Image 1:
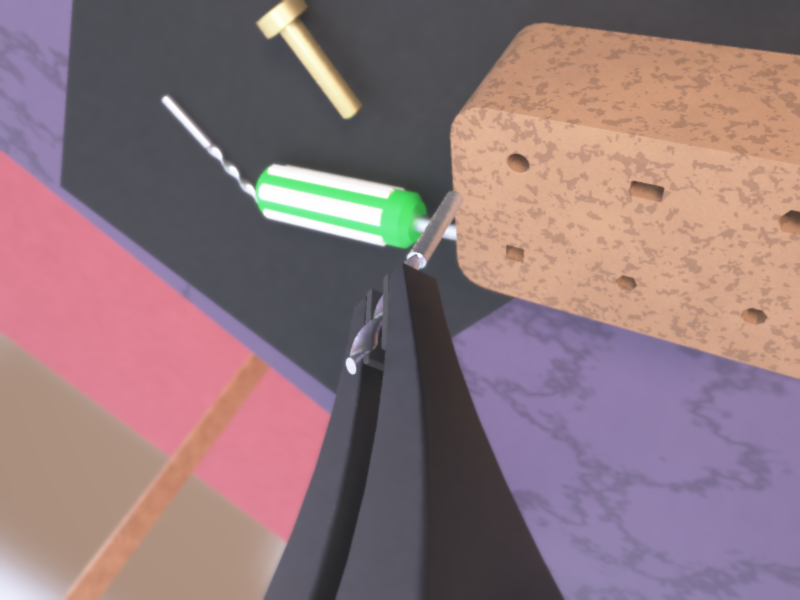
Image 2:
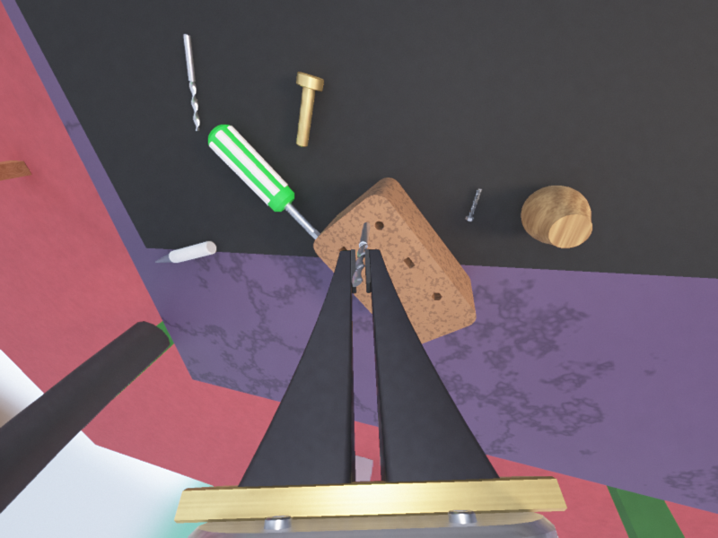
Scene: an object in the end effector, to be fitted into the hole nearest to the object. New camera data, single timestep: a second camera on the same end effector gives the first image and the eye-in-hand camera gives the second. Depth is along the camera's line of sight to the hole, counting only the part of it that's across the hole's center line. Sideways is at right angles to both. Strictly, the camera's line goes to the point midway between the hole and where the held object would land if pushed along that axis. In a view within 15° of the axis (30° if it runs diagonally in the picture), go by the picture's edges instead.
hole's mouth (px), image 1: (517, 164)
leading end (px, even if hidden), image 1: (455, 197)
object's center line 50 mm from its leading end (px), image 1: (368, 337)
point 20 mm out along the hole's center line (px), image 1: (487, 214)
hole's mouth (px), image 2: (379, 225)
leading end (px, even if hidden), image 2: (366, 225)
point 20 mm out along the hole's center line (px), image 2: (372, 239)
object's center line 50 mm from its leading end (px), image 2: (358, 272)
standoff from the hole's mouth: 19.7 mm
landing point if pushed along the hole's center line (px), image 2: (373, 213)
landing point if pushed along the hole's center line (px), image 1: (487, 149)

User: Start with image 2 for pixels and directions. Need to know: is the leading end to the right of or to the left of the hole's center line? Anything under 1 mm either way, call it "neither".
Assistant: left

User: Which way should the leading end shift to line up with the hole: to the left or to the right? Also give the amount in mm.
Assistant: right, 6.5 mm

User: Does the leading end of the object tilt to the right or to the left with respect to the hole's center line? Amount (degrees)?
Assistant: left, 8 deg

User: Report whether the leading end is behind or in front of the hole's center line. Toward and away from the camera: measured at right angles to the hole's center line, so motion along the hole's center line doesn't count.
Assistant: in front

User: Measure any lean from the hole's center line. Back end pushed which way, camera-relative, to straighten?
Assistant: Away from the camera.

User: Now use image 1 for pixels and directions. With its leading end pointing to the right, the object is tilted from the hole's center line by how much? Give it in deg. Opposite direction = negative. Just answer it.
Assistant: -1

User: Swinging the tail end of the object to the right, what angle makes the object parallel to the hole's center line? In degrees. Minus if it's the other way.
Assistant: -1
